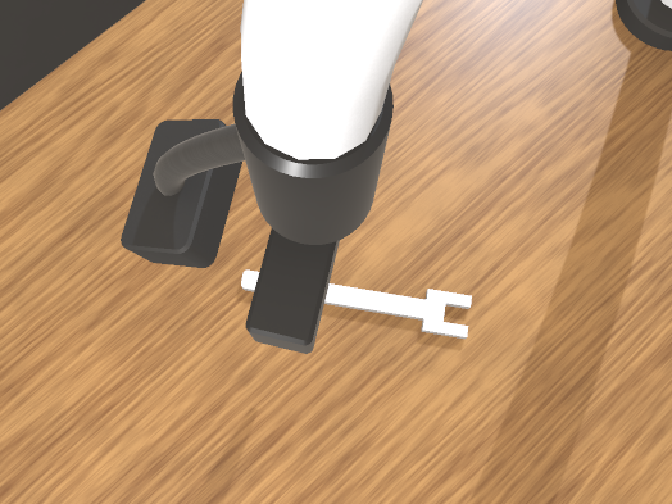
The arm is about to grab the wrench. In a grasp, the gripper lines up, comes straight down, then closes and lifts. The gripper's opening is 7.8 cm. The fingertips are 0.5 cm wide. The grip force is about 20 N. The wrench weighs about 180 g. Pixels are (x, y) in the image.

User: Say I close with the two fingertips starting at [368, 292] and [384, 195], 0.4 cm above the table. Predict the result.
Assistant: A finger hits the wrench on the way in.
